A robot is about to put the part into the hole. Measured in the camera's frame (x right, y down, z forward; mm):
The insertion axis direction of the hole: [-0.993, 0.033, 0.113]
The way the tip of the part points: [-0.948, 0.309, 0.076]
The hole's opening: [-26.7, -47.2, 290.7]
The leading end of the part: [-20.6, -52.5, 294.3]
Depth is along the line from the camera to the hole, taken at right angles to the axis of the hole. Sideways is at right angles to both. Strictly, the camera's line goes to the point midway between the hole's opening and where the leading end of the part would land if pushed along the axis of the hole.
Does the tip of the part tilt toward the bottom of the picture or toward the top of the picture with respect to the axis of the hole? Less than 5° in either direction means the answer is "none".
down

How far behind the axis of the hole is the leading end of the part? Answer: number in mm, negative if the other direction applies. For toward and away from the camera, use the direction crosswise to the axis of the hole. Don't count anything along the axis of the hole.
+5

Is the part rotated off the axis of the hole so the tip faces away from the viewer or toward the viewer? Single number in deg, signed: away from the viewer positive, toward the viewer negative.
-4.8

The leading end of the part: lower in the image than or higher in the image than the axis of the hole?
higher
